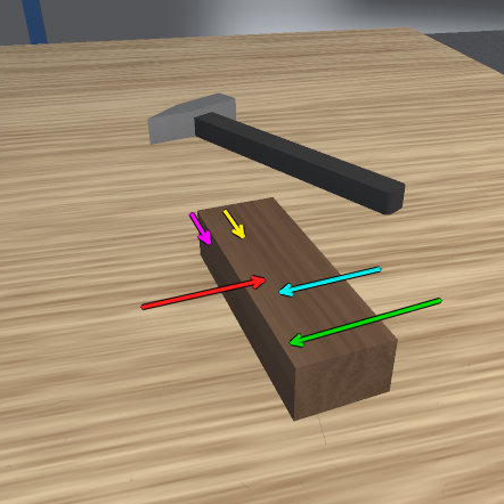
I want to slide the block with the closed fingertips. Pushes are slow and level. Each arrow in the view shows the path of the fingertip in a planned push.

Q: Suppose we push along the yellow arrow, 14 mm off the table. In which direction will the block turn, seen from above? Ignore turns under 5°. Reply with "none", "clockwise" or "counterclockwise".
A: none
